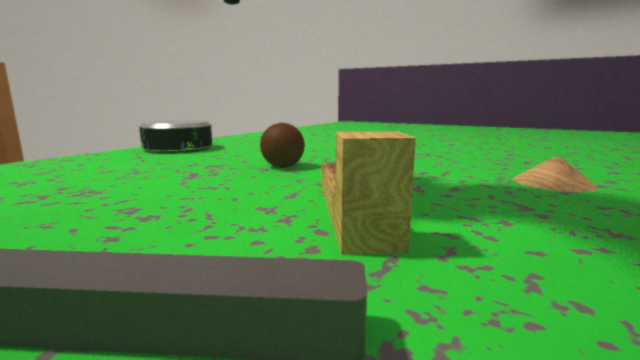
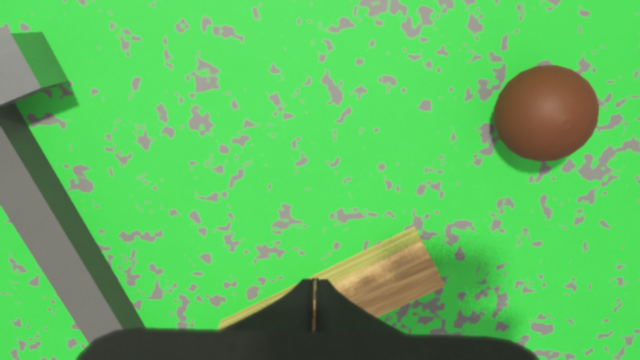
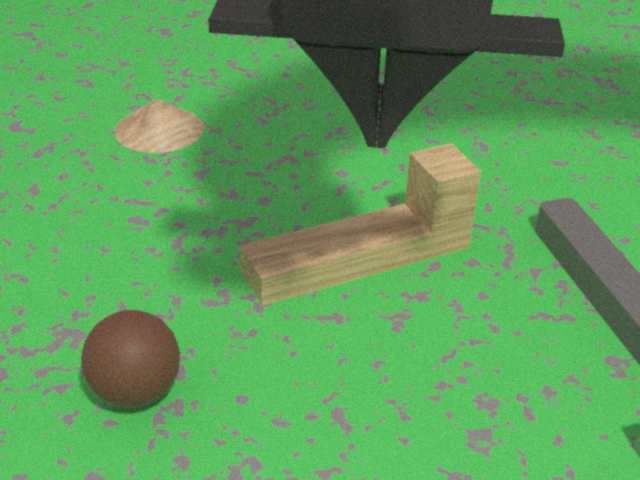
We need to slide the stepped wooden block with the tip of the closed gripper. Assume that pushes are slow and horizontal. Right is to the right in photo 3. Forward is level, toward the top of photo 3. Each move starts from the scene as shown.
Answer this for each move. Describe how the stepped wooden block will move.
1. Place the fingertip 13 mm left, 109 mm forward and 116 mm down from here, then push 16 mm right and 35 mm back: It slides, and turns counterclockwise by about 30° (seen from above).
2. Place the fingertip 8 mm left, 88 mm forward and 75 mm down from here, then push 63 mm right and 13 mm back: It slides along with almost no turn.
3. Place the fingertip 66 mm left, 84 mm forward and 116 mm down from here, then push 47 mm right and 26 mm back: It slides, and turns counterclockwise by about 30° (seen from above).
